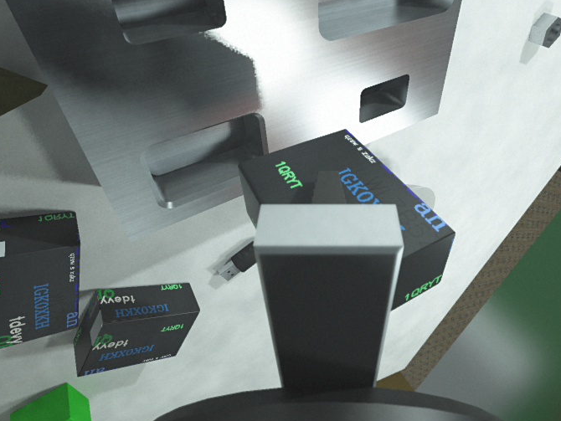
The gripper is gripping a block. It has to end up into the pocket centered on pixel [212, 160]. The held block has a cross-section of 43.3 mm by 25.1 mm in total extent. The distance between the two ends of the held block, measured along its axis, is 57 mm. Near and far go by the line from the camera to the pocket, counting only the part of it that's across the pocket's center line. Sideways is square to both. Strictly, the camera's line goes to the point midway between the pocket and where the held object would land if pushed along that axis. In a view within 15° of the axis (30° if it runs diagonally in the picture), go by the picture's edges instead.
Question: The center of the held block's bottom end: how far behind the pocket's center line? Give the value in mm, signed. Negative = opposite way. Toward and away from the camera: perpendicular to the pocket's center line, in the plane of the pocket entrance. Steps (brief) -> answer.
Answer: Leading end at (297, 170), pocket at (212, 160)
Gap along the axis ≈ 39.8 mm
Pushed straight in, it lands at (253, 121)
Its miss has a component of 8.5 px toward the viewer
Scale that way ≈ 1.79 px/mm
Offset = 8.5 / 1.79 = 4.7 mm
Final answer: -4.7
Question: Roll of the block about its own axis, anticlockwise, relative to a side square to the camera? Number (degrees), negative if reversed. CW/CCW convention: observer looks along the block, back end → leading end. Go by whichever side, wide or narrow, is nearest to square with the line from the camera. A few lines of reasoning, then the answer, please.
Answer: Across its leading end, its midline runs from (242, 190) to (346, 152)
Square to the camera, that would run from (250, 205) to (342, 136)
So it's rolled about 24° clockwise
Final answer: -24
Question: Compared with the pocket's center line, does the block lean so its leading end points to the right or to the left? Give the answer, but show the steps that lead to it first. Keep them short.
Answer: Leading end at (297, 170)
10 mm back along its center line: (309, 186)
If it were straight, that would be at (311, 185)
The difference has a component of 1.7 px to the left
At about 2.79 px/mm, that's 1.7 / 2.79 = 0.6 mm
Its back end leans asin(0.6 / 10) = 3° that way, so its leading end points to the right
Final answer: Right
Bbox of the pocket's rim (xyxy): [142, 114, 266, 208]
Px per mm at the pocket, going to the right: 2.3
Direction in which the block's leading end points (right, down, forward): [-0.49, -0.54, 0.69]
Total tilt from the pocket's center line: 4°
